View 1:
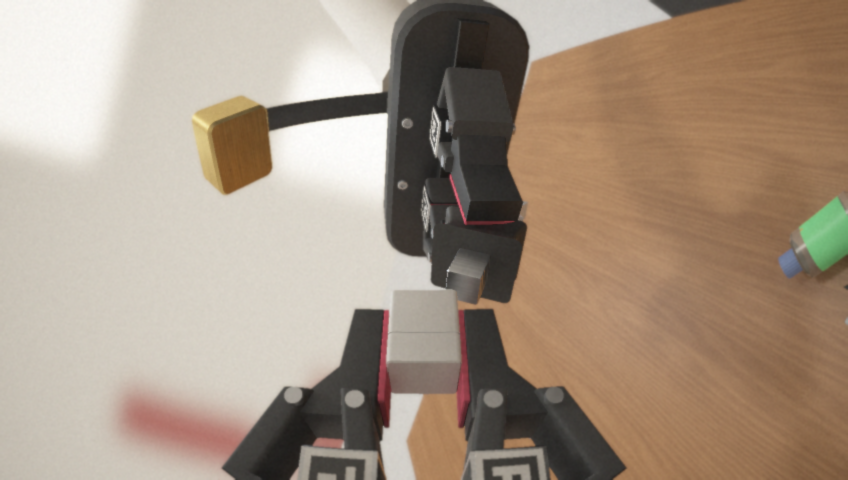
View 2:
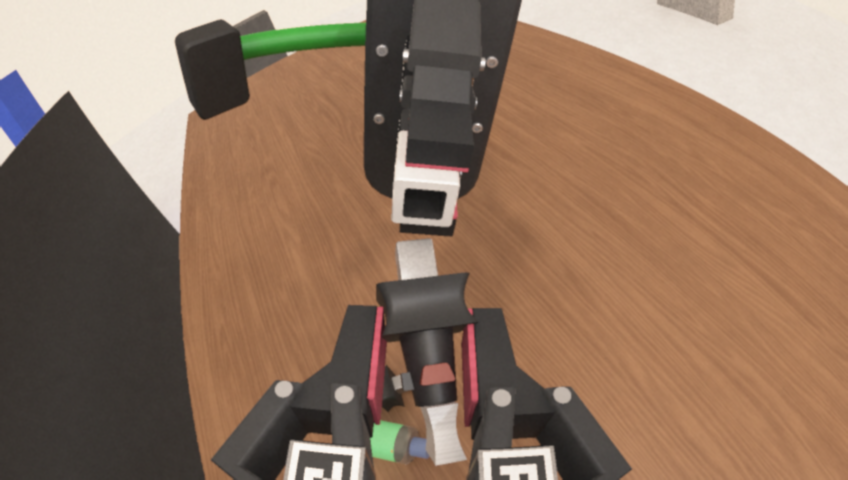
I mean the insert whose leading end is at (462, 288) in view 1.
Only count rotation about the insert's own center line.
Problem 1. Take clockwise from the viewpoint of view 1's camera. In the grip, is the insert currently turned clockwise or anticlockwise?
anticlockwise

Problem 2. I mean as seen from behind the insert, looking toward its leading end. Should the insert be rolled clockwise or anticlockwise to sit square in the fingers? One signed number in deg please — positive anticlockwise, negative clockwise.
+6

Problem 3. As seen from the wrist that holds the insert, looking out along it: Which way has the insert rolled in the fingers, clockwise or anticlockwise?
clockwise

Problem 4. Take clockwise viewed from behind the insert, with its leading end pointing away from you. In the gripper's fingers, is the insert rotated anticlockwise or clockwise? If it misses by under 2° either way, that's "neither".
clockwise

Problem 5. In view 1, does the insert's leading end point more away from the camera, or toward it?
toward
